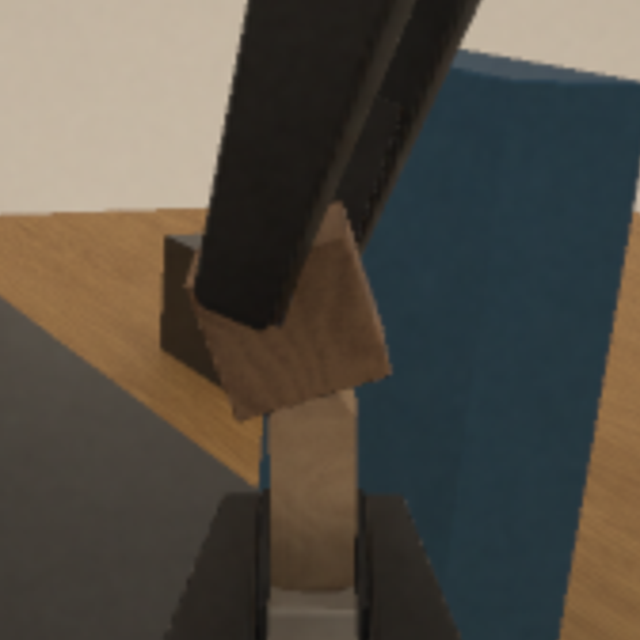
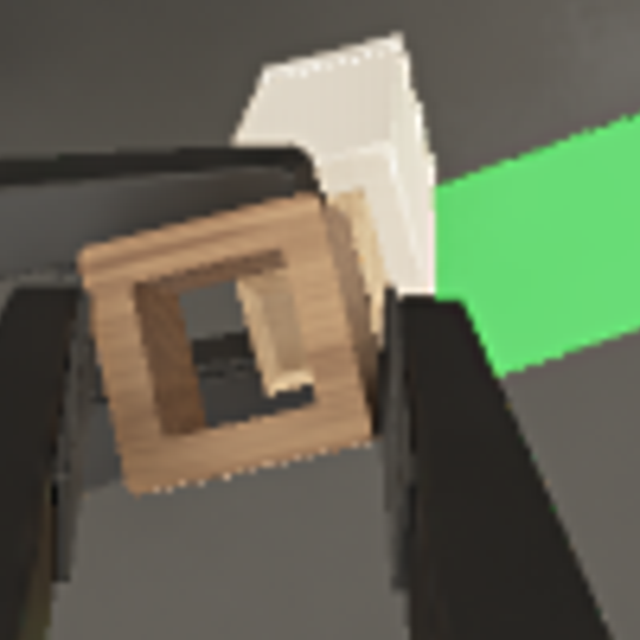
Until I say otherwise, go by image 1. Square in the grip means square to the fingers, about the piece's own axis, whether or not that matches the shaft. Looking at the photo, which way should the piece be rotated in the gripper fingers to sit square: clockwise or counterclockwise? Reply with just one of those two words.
clockwise

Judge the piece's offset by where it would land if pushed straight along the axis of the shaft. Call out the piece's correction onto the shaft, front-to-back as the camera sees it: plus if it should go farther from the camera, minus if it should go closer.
+4.1 mm

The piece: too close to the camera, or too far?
Too close

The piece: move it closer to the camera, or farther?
Farther

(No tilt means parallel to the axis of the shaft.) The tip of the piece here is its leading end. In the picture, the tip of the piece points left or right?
right
